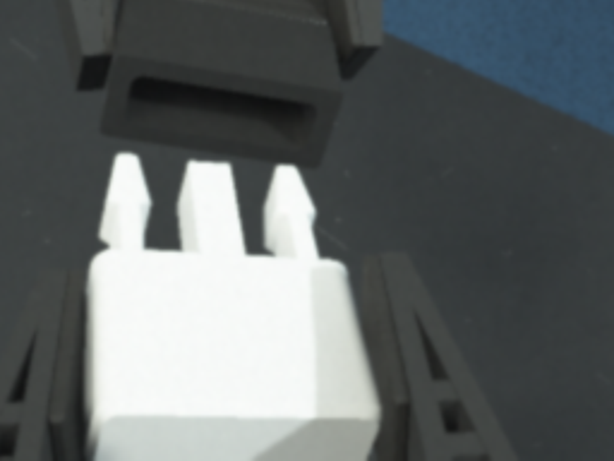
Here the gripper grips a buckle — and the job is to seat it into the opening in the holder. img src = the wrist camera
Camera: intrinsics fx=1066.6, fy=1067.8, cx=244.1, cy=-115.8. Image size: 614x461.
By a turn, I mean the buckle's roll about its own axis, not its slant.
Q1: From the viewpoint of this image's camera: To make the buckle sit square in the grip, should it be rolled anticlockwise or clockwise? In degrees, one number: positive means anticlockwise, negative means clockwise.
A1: +13
